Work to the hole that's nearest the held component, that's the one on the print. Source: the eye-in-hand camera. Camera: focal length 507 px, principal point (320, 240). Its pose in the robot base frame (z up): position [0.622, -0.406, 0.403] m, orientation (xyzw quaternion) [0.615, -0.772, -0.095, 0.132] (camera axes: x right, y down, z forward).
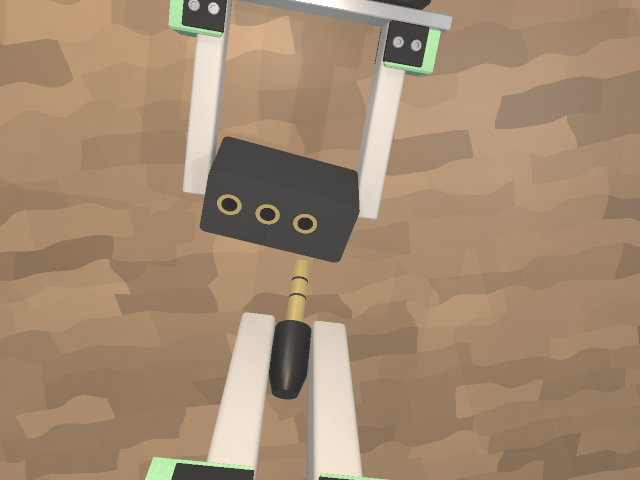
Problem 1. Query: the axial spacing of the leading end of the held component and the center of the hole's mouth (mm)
29.4
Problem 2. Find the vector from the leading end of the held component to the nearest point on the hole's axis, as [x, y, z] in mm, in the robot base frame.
[-2.1, 1.0, -0.9]
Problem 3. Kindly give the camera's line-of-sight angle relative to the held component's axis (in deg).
55
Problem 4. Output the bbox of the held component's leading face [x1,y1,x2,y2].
[296, 258, 307, 265]
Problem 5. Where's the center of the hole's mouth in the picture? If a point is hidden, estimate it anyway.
(305, 223)
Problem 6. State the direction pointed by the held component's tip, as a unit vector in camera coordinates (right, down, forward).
[0.09, -0.78, 0.62]
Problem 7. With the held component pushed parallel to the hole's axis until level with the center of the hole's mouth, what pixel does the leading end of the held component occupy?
(306, 219)
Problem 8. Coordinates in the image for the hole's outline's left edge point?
(297, 223)
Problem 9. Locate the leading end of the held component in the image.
(302, 262)
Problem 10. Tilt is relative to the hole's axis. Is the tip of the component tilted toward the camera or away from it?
toward
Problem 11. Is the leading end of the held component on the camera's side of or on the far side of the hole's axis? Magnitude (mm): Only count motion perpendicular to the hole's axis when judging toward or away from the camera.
2.4 mm to the camera's side
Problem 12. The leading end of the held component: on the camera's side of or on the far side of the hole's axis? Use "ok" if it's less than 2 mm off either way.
camera's side
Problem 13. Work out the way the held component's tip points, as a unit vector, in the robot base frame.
[0.51, -0.27, -0.82]
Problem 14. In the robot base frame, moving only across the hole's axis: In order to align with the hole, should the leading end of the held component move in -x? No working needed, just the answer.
yes
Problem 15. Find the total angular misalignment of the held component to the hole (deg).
15
